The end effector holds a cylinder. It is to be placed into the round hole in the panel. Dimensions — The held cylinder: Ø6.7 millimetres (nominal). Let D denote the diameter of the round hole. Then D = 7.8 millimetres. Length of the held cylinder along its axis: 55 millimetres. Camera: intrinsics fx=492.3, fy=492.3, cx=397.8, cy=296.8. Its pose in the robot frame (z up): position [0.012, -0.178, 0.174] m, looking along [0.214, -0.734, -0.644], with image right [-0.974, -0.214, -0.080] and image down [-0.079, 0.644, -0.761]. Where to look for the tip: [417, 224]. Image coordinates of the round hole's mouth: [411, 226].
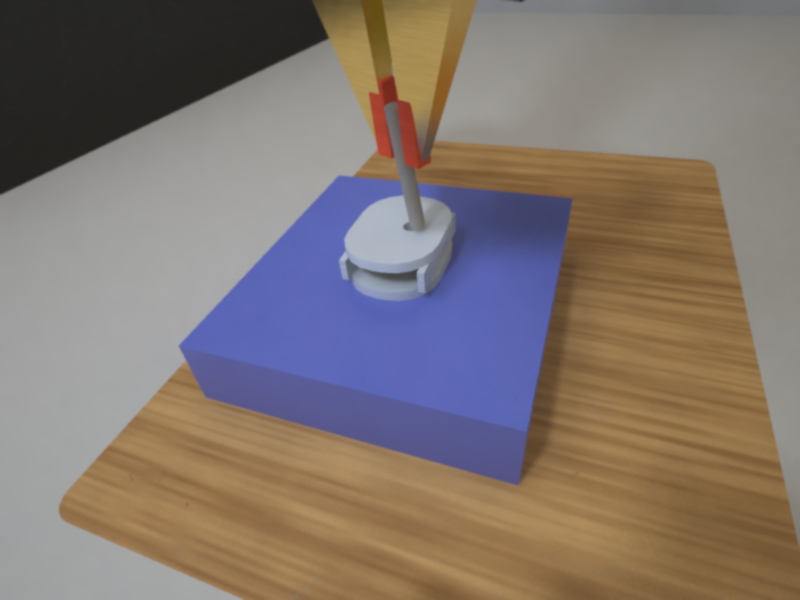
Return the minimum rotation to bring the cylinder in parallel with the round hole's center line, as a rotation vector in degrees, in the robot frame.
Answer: [7, -5, 0]

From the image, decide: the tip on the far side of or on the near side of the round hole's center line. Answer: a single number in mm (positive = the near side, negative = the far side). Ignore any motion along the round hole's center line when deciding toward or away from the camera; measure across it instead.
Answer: 3.7

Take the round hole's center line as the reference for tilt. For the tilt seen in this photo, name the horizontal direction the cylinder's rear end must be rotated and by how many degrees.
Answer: Right, 7°

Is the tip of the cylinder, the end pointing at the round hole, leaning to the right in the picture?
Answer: Yes

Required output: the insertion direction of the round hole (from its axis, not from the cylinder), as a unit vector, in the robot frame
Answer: [0.00, 0.00, -1.00]

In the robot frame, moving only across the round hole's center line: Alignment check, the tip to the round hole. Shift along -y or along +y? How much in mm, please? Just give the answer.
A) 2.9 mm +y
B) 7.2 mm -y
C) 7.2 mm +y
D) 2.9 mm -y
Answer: D

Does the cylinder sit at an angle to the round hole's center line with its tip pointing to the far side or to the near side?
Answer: far side

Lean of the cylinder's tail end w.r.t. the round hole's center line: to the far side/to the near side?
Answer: near side

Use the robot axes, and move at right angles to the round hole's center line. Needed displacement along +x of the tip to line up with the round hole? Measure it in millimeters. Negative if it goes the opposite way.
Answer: 3.6
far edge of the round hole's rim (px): [411, 221]
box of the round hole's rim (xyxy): [402, 221, 420, 231]
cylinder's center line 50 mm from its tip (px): [395, 119]
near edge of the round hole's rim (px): [411, 231]
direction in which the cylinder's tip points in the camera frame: [0.19, 0.68, 0.71]
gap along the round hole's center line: 2.8 mm
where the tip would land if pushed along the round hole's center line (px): [418, 230]
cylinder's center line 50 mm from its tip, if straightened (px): [410, 111]
